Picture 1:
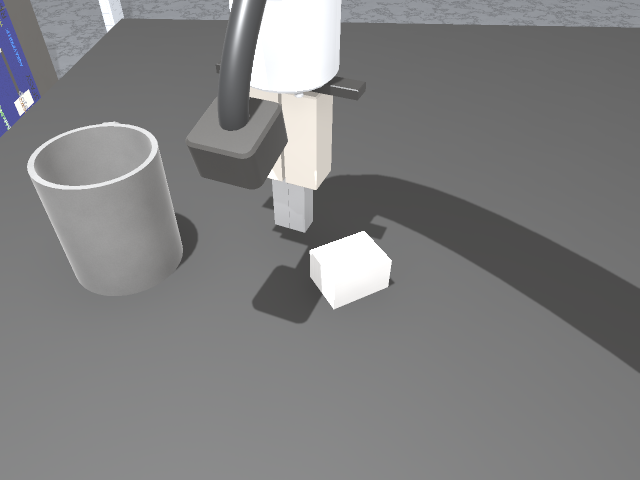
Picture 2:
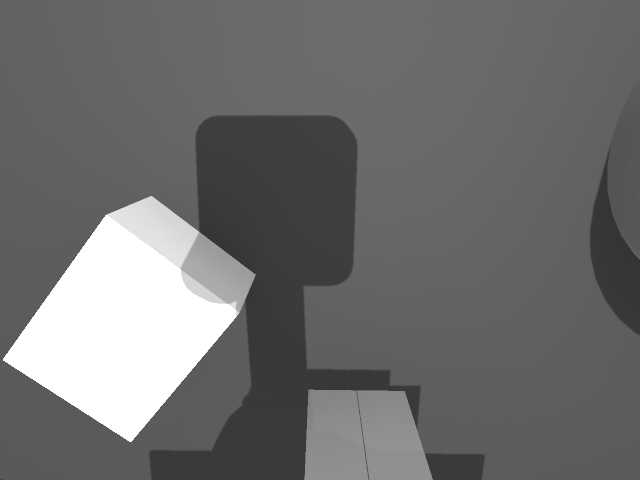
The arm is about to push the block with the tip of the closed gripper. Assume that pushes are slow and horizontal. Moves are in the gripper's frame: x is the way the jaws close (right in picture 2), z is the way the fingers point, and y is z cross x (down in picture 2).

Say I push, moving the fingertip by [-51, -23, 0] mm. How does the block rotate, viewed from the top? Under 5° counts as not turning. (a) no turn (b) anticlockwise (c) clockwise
a

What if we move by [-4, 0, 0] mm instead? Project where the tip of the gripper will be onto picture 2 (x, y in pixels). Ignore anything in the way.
[340, 410]
